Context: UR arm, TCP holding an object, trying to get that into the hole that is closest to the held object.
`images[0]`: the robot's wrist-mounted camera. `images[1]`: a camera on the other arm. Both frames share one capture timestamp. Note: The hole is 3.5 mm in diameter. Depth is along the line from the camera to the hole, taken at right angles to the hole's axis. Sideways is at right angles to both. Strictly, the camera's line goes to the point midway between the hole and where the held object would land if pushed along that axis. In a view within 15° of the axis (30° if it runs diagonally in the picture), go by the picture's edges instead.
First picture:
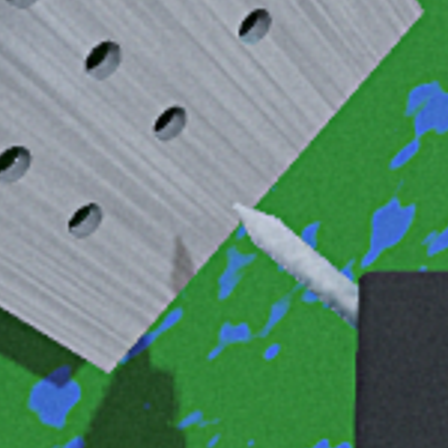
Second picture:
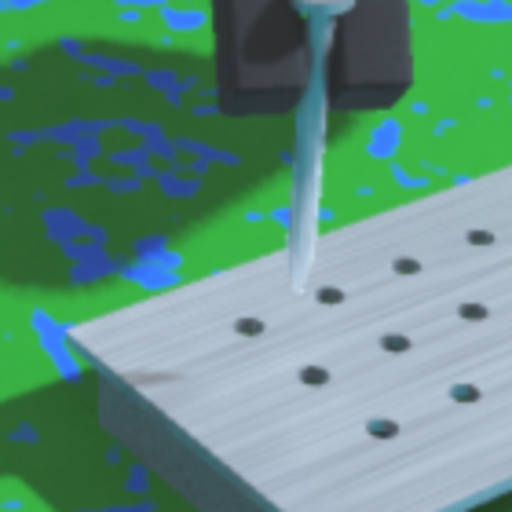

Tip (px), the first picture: (235, 205)
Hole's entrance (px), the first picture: (170, 124)
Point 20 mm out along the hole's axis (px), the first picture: (320, 249)
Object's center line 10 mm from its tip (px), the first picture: (311, 270)
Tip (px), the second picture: (297, 293)
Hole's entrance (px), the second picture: (313, 375)
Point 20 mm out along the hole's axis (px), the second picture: (328, 203)
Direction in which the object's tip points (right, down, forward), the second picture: [-0.02, 0.74, 0.67]
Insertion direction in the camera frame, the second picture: [-0.02, 0.74, 0.67]
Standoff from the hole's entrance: 10 mm
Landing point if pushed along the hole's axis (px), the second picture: (290, 373)
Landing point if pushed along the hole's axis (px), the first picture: (166, 147)
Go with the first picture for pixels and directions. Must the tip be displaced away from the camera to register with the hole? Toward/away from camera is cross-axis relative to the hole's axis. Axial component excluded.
No
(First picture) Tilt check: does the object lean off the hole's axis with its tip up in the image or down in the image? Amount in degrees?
0°
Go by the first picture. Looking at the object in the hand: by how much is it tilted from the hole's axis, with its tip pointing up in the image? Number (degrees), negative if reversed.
0
